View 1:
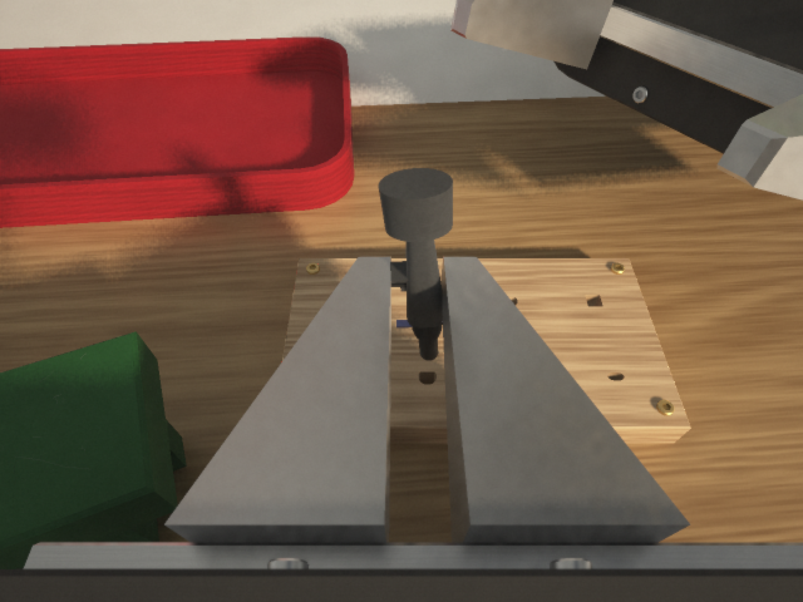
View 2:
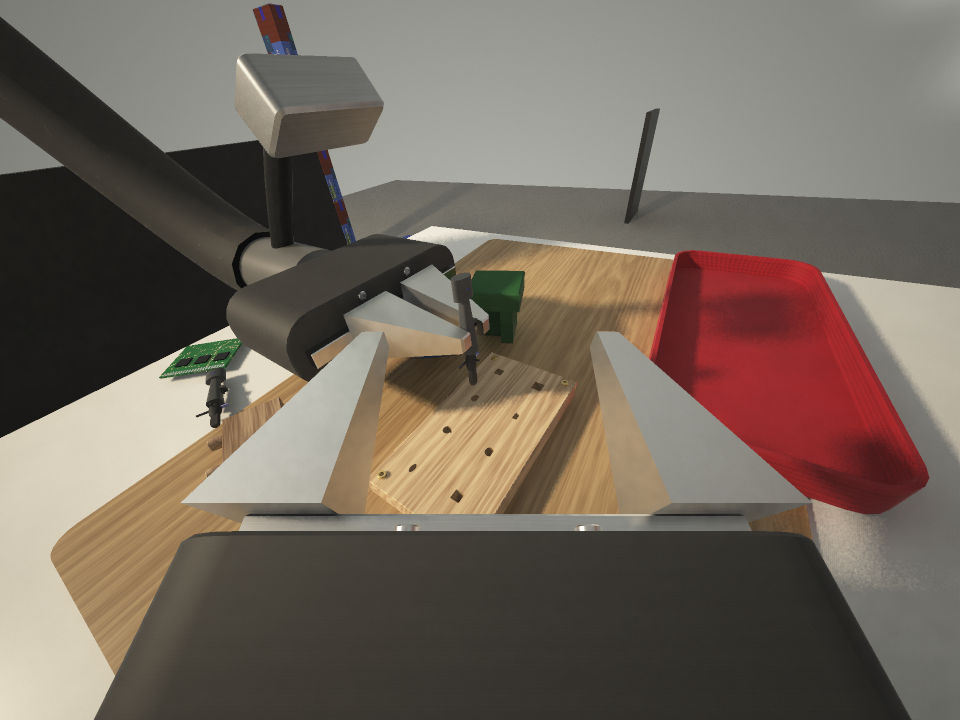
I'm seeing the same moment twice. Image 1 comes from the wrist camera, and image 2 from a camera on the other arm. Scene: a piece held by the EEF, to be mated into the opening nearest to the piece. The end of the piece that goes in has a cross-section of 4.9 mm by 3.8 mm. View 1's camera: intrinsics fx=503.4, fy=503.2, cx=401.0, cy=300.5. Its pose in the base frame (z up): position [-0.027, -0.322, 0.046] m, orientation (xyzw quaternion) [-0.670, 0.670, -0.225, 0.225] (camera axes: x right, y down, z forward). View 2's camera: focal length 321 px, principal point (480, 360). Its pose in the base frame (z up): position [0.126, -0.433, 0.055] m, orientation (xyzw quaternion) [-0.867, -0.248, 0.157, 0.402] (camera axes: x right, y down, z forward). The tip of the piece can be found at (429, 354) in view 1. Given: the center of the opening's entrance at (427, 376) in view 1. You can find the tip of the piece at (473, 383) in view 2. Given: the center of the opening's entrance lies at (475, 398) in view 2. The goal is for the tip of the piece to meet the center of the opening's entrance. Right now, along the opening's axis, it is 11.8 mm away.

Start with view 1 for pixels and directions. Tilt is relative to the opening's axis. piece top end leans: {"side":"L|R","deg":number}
{"side":"L","deg":4}
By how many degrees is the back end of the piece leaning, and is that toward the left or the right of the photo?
4°, toward the left.
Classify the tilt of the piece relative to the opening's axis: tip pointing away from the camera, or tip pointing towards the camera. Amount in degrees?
away, 5°
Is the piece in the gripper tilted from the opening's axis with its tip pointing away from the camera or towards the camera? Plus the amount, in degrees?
away, 5°
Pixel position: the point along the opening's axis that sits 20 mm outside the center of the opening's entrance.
(430, 338)
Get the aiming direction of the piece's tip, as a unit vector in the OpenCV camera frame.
[0.08, 0.54, 0.84]
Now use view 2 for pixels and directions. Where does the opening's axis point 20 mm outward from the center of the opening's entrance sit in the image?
(472, 372)
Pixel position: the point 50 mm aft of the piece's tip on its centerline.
(463, 300)
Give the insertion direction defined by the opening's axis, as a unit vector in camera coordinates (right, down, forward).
[0.07, 0.78, 0.63]
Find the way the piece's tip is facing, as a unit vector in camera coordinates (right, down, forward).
[0.09, 0.84, 0.54]
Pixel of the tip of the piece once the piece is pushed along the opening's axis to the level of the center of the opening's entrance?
(475, 398)
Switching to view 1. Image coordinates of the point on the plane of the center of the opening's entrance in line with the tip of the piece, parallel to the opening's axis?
(427, 376)
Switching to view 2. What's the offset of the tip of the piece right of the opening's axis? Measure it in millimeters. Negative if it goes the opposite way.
+0.1
